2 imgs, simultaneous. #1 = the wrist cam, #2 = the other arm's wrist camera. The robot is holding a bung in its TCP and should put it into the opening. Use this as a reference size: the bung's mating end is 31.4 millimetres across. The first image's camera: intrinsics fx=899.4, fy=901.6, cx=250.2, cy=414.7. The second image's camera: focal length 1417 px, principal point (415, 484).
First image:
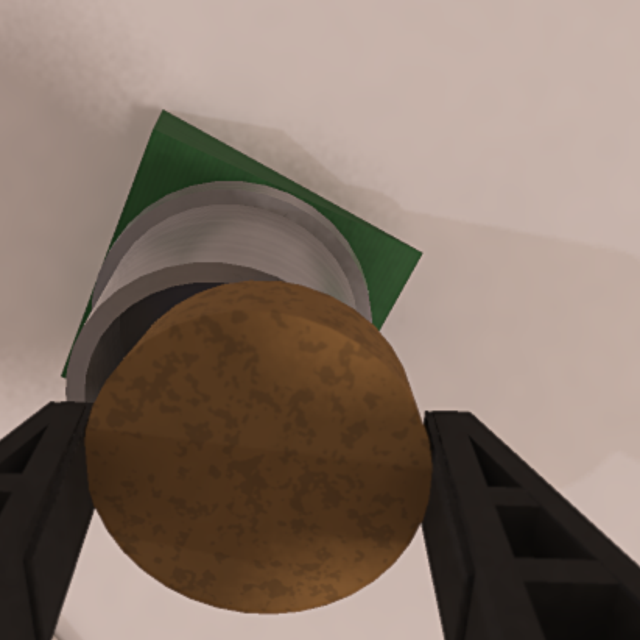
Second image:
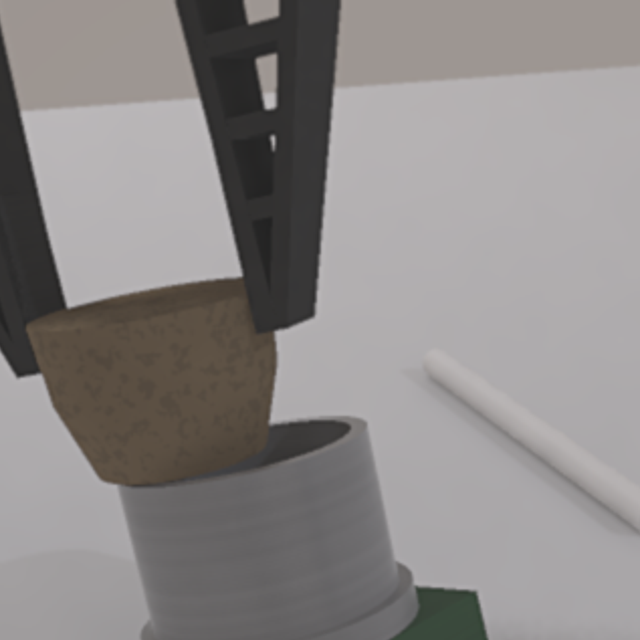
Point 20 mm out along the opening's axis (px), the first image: (194, 499)
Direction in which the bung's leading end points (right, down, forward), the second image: [0.17, 0.95, 0.27]
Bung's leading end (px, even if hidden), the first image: (273, 378)
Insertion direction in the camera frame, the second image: [0.19, 0.95, 0.23]
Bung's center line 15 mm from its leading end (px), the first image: (261, 439)

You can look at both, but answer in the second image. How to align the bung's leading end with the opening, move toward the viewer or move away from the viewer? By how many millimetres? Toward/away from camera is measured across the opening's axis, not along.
1 mm away
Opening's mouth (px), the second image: (242, 449)
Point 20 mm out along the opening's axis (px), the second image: (210, 311)

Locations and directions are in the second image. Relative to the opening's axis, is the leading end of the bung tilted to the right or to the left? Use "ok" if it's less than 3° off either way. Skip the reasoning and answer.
ok

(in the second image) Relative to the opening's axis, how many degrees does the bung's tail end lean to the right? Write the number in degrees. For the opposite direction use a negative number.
1
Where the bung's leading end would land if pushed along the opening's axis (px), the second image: (184, 463)
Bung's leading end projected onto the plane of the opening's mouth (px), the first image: (273, 375)
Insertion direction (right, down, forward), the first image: [0.06, -0.48, 0.87]
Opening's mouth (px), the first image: (214, 406)

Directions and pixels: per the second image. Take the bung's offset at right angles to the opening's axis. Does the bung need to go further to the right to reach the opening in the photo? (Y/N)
Y
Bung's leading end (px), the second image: (183, 458)
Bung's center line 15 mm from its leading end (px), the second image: (160, 354)

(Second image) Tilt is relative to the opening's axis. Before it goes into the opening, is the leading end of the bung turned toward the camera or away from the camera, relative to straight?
away

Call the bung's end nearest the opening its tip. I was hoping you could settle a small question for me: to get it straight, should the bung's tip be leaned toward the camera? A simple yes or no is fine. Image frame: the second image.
Yes
